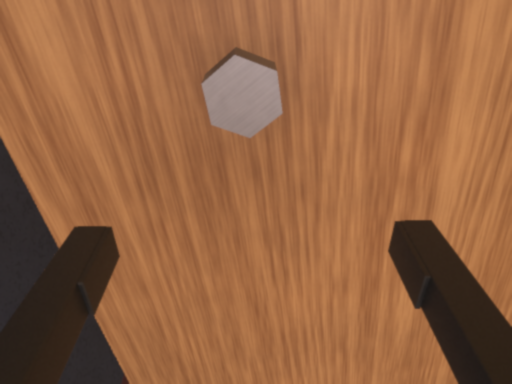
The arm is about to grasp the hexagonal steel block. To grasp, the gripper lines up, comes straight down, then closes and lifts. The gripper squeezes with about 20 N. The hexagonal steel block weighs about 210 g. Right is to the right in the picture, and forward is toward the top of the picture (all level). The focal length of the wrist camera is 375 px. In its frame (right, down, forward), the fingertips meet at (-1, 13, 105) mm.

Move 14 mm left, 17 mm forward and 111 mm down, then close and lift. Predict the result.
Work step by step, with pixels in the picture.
Open fingertips: (146, 74) and (299, 72)
Their height above the table: 24 mm
Way in: clear.
Between the pads: nothing. They close 4 mm short of it.
Answer: The fingers miss it, and close on air.

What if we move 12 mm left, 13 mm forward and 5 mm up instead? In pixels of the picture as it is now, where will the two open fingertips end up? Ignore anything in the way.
(50, 214) and (357, 209)

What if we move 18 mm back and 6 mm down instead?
(132, 273) and (374, 268)
